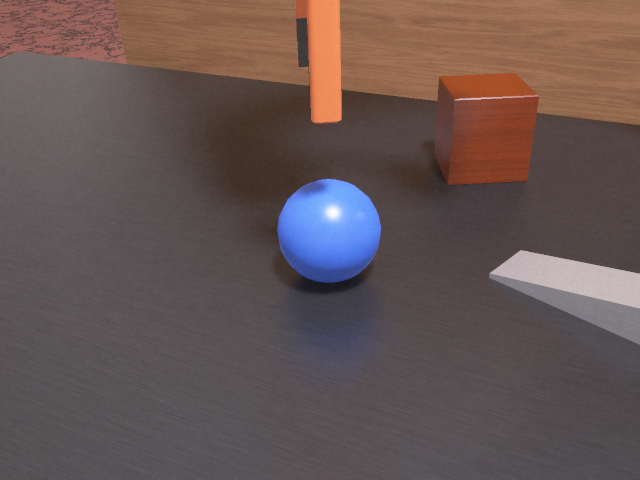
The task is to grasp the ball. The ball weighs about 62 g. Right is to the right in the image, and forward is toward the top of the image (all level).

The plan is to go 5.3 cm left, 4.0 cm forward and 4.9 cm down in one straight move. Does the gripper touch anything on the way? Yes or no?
No
